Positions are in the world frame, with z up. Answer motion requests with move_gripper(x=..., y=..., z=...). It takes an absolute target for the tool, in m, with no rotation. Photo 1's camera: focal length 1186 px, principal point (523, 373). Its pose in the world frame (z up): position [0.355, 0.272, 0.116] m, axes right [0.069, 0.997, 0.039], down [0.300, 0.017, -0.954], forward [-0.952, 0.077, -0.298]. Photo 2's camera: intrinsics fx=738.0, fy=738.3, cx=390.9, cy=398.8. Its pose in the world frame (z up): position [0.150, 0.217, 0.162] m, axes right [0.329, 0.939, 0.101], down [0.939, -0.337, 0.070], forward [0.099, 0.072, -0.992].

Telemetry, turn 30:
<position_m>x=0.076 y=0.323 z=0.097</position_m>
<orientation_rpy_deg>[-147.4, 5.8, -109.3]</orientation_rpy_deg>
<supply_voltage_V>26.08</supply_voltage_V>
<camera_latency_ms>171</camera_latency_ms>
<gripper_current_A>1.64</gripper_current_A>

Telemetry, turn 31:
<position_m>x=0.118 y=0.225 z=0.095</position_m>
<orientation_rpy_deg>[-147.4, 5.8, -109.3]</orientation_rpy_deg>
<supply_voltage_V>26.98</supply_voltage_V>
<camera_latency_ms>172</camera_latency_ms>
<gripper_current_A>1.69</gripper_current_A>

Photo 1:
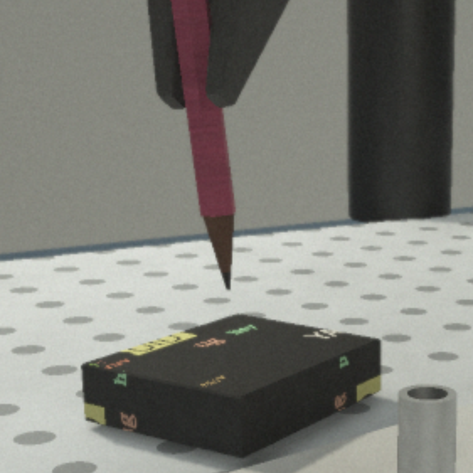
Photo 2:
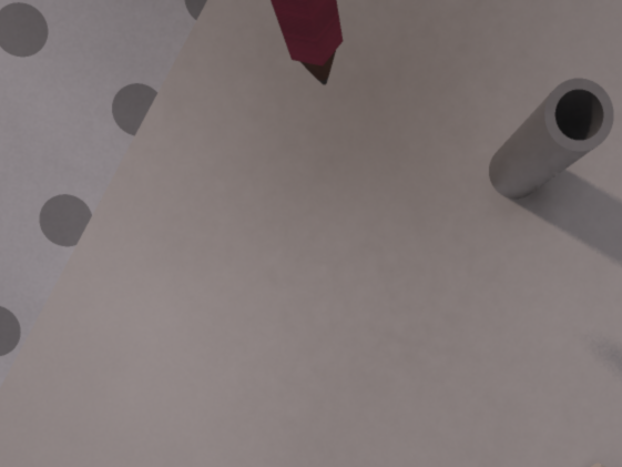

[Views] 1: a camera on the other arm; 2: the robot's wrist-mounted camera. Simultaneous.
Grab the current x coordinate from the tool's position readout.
0.118 m
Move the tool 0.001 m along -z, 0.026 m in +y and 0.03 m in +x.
move_gripper(x=0.148, y=0.251, z=0.094)
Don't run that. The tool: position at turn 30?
x=0.076 y=0.323 z=0.097
